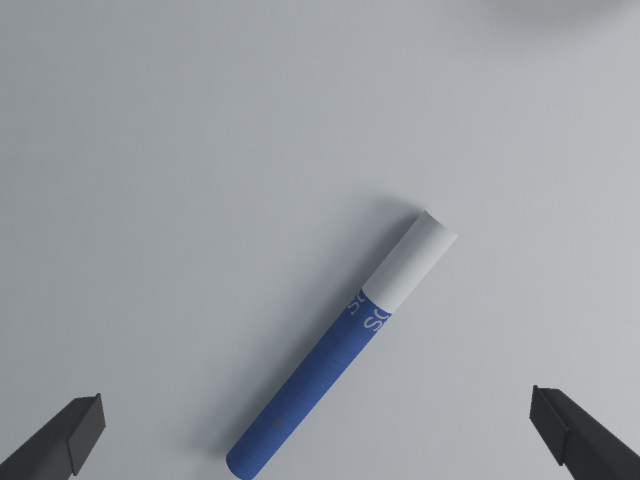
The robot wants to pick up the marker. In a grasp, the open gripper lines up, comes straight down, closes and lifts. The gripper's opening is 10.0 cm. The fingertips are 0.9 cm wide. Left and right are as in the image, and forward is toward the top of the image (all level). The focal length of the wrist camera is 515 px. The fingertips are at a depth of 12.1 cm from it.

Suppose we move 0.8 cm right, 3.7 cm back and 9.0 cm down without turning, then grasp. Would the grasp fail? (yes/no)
no

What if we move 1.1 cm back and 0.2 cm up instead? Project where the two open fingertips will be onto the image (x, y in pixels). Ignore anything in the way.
(106, 451) and (527, 443)

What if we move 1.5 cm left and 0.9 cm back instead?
(44, 443) and (464, 435)

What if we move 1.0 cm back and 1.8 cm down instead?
(133, 399) and (499, 392)

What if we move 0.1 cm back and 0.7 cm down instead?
(114, 394) and (519, 387)
